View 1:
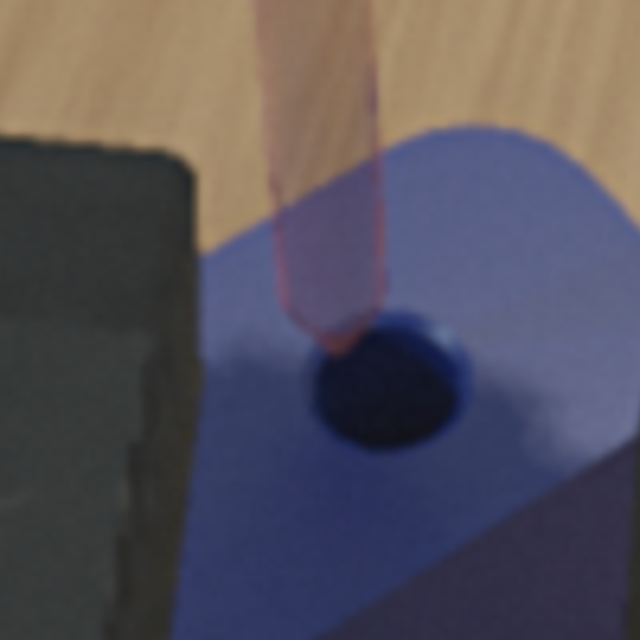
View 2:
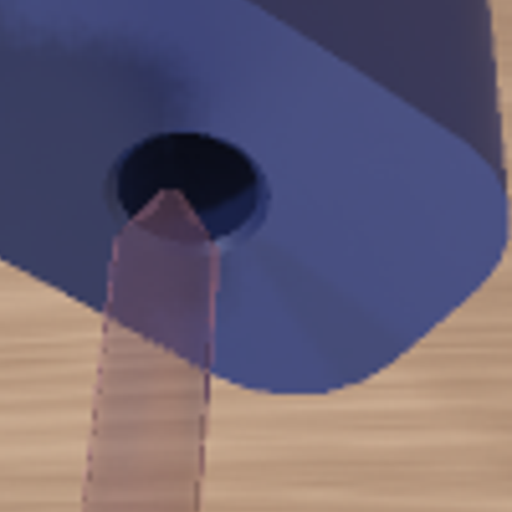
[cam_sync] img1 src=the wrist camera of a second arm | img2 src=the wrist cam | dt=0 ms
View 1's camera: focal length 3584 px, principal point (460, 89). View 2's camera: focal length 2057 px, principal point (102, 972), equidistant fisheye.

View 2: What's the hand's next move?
Shift the held piece 1.3 mm right and 3.7 mm away from the camera. Then push it straight in.
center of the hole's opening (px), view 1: (387, 380)
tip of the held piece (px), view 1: (336, 343)
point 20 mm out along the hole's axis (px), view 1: (381, 234)
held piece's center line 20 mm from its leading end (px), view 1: (326, 192)
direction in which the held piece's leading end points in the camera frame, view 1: [0.01, 0.62, 0.79]
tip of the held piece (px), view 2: (171, 198)
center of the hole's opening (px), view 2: (187, 196)
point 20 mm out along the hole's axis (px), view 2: (173, 354)
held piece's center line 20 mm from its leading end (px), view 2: (155, 363)
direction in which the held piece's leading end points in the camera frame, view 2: [0.08, -0.86, 0.50]
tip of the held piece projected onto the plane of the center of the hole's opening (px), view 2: (174, 160)
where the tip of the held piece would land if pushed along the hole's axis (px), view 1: (338, 378)
